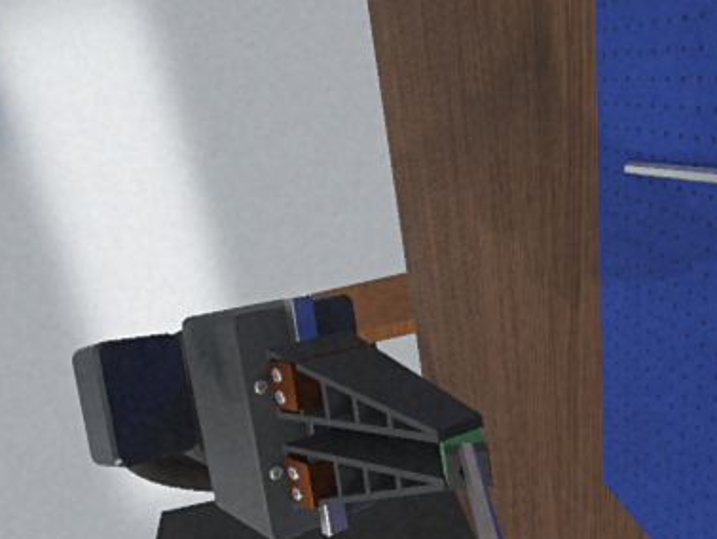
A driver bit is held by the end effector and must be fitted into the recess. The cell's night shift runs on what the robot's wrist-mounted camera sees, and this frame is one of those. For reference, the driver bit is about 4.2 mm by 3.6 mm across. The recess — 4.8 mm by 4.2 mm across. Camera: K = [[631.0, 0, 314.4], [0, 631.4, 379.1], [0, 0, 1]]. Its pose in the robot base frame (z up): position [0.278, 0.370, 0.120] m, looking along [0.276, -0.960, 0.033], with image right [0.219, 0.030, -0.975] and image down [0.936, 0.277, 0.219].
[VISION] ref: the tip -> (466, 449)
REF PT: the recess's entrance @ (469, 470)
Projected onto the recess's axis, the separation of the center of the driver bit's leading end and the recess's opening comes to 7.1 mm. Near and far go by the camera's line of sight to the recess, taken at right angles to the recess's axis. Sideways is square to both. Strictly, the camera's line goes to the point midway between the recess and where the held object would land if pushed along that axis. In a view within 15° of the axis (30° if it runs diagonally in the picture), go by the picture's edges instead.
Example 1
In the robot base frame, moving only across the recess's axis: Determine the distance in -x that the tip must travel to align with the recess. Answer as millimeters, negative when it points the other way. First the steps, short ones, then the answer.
Move right ≈ -1.3 mm, along [-0.17, 0.11, -0.98]
Move away from the camera ≈ 8.0 mm, along [0.98, 0.13, -0.15]
x: -1.3 × -0.17 + 8.0 × 0.98 = 8.1 mm
Answer: -8.1

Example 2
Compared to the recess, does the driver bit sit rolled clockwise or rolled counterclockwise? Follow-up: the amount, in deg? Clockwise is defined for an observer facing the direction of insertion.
Can't tell exactly from this view: probably between 5 deg clockwise and 24 deg counterclockwise. A closer look or another angle would help.

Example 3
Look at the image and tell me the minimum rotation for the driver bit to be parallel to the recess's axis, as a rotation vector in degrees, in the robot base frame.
[-1, -1, 10]

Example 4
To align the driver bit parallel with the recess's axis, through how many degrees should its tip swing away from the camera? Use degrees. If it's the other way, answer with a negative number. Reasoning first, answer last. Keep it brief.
Tip at (466, 449)
30 mm back along its center line: (485, 519)
If it were straight, that would be at (484, 494)
The difference has a component of 25.0 px away from the camera
At about 4.73 px/mm, that's 25.0 / 4.73 = 5.3 mm
Its tail end leans asin(5.3 / 30) = 10° that way, so its tip points towards the camera
Answer: 10

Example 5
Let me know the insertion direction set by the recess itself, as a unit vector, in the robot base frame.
[0.11, -0.99, -0.13]

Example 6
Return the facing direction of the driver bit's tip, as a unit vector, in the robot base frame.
[-0.07, -0.99, -0.15]

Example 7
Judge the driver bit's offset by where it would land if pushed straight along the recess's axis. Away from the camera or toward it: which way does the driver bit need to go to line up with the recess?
away

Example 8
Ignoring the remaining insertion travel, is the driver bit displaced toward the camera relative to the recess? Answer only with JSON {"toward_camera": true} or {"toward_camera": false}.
{"toward_camera": true}
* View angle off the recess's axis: 20 deg
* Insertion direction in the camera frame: [0.12, -0.19, 0.97]
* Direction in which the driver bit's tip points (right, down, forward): [0.10, -0.37, 0.92]
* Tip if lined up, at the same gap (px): (472, 479)
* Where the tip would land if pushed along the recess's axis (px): (463, 440)
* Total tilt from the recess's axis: 11 deg
